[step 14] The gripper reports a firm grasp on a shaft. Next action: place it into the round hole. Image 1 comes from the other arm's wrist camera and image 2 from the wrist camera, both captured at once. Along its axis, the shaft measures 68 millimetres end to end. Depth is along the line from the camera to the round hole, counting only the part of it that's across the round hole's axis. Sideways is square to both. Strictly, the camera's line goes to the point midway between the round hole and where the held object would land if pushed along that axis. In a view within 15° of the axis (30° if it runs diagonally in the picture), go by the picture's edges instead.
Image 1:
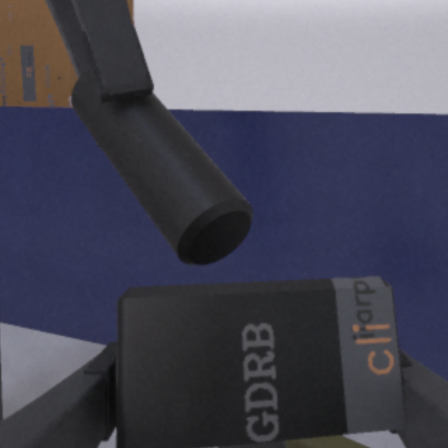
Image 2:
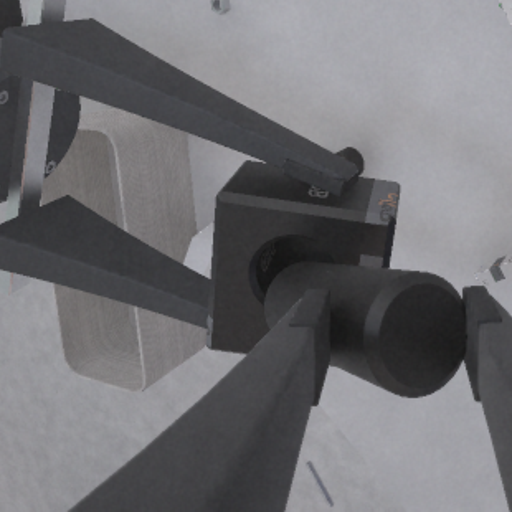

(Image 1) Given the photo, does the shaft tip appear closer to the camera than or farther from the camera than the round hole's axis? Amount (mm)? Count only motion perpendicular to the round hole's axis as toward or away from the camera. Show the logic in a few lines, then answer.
Image 1: leading end at (220, 238), round hole at (228, 291)
Image 2: leading end at (302, 302), round hole at (295, 277)
Let g be the gap along the axis, d the offset away from image 1's camera, and s the offset to the right in image 1
s ≈ -1.2 mm
In image 1 it looks 12.8 mm out along the axis: 1.0 g - 0.07 d = 12.8
In image 2 it looks 4.3 mm across the axis (right is positive): 0.99 d + 0.14 s = 4.3
Solving: g = 13.1 mm, d = 4.5 mm
So: Farther, 4.5 mm

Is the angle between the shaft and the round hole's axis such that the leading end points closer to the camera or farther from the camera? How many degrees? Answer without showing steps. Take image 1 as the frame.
Closer, 26 deg

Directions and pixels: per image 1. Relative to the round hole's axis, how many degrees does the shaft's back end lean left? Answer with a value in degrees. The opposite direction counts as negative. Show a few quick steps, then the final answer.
Leading end at (220, 238)
50 mm back along its center line: (129, 122)
If it were straight, that would be at (213, 53)
The difference has a component of 91.7 px left
At about 3.61 px/mm, that's 91.7 / 3.61 = 25.4 mm
Its back end leans asin(25.4 / 50) = 31° that way, so its leading end points right
So: +31
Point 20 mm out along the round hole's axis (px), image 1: (224, 207)
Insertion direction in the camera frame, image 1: [0.06, 0.97, -0.24]
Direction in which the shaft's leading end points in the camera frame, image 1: [0.58, 0.64, -0.51]
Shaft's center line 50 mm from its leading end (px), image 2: (381, 323)
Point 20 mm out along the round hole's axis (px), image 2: (279, 317)
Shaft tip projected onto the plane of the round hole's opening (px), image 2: (311, 277)
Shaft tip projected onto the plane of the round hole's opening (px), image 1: (222, 293)
